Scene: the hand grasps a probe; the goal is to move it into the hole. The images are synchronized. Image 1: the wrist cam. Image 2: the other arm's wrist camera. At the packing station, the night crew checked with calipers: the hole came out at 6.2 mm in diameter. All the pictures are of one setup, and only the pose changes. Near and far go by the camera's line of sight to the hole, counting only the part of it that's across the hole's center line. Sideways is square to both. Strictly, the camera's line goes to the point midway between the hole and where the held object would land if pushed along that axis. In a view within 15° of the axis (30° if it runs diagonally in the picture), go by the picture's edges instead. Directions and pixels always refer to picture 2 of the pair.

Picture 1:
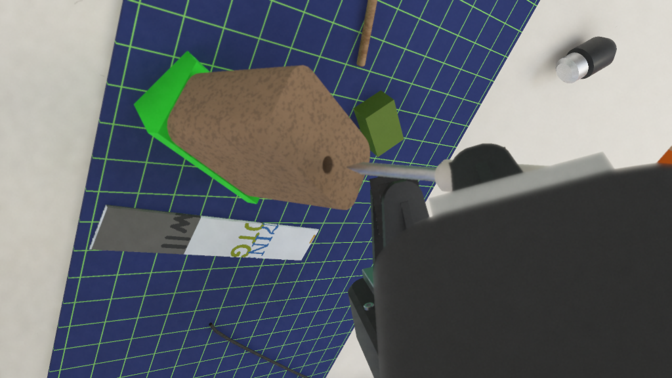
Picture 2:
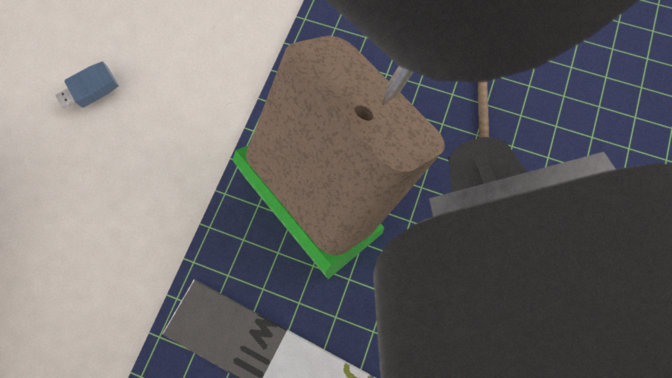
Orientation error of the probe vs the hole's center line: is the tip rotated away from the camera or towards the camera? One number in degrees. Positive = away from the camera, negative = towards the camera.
0

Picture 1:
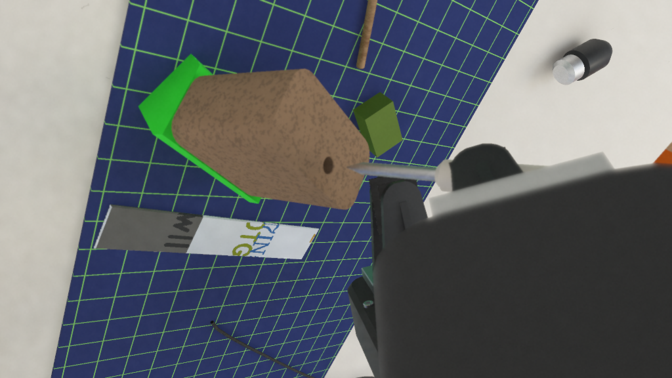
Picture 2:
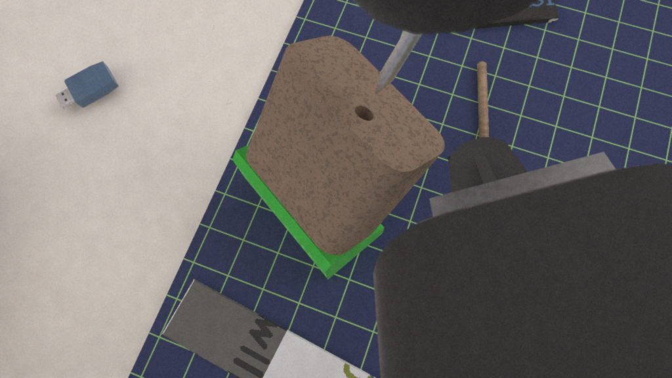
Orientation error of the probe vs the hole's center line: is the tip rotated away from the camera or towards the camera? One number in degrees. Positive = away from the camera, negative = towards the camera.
0

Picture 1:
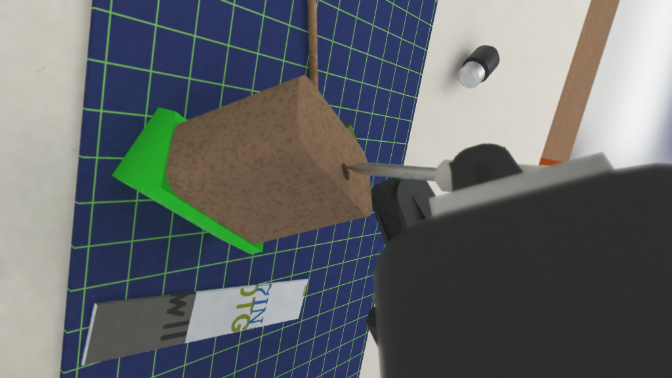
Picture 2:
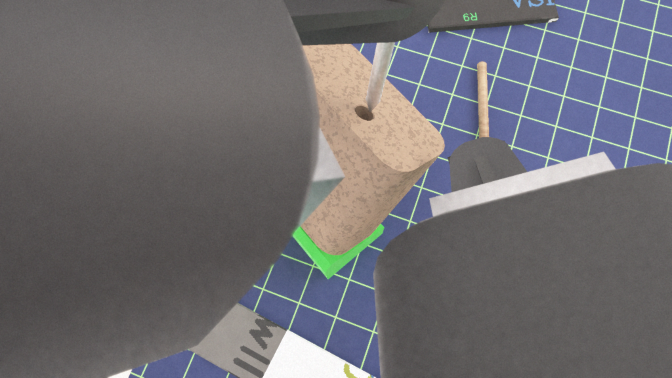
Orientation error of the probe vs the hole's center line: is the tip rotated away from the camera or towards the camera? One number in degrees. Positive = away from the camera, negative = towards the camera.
21

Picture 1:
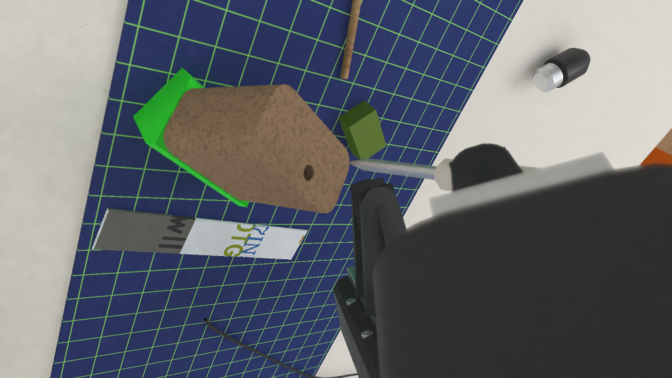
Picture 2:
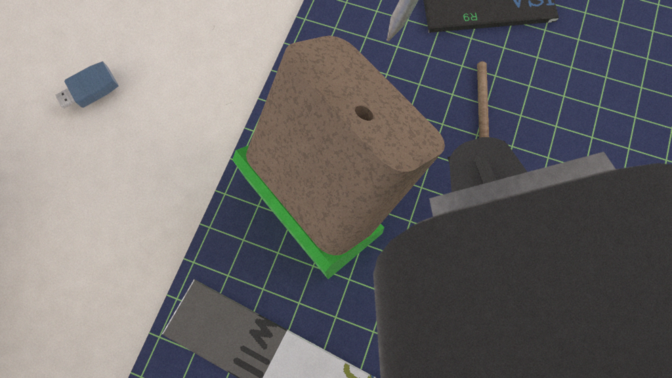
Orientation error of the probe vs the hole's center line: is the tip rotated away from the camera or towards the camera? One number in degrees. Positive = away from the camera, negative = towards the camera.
2
